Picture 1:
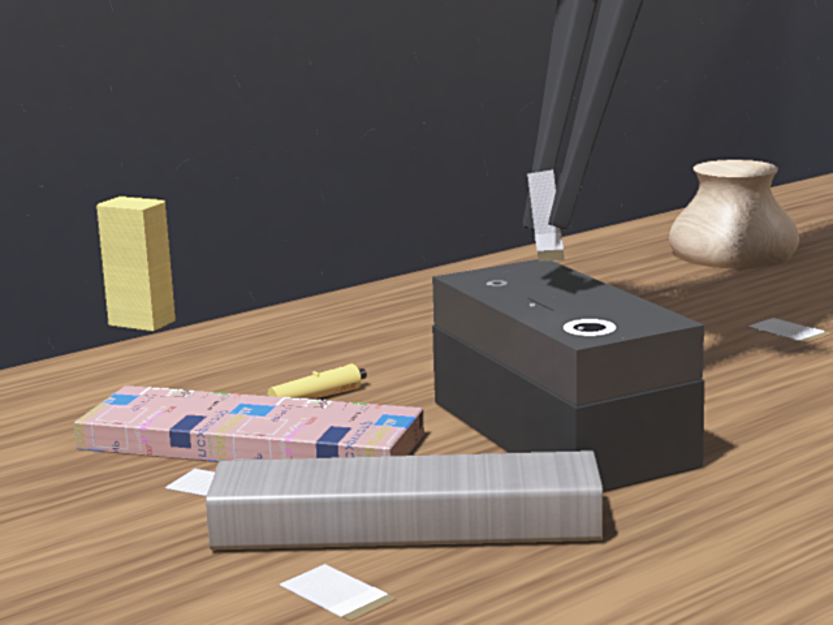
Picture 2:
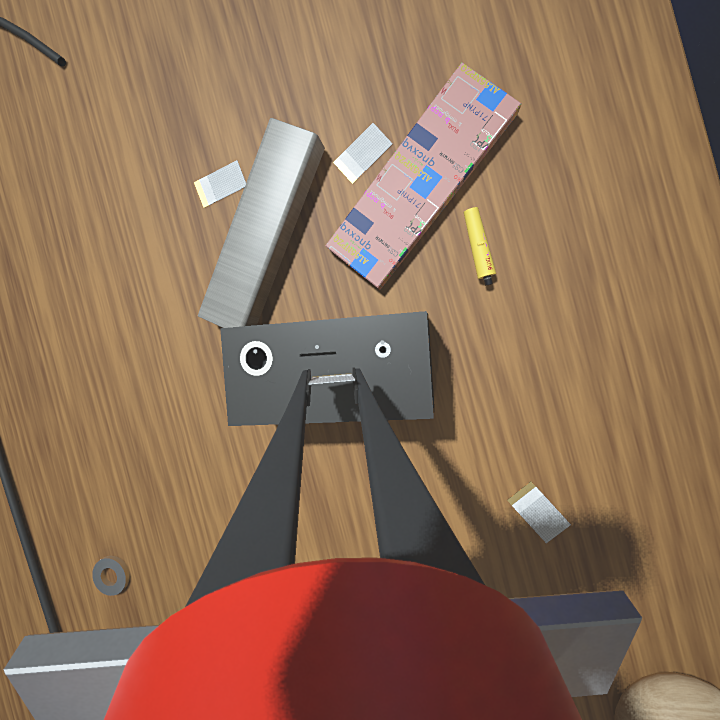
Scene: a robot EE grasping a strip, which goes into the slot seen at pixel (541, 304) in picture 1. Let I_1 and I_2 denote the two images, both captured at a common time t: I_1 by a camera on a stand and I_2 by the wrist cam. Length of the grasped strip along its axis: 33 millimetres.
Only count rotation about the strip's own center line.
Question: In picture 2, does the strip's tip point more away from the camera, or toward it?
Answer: Away
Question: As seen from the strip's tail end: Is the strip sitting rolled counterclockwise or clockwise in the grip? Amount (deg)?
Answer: Counterclockwise, 3°
